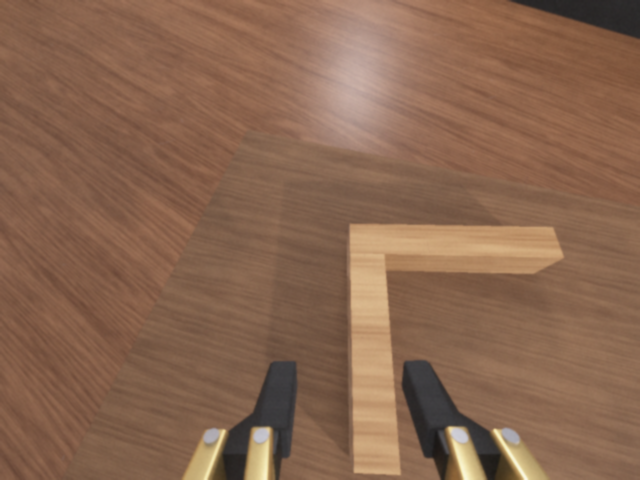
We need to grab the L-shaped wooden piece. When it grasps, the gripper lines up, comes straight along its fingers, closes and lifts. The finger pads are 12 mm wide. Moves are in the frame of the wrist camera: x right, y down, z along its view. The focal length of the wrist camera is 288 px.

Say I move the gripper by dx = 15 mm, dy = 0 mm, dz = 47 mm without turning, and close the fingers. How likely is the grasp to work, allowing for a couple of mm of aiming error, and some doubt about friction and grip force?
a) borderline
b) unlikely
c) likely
c

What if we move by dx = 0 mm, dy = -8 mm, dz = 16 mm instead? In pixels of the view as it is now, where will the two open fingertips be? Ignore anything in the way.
(299, 342) and (392, 341)

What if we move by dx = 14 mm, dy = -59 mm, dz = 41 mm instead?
(326, 235) and (405, 234)

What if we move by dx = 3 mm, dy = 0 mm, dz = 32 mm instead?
(306, 345) and (389, 345)
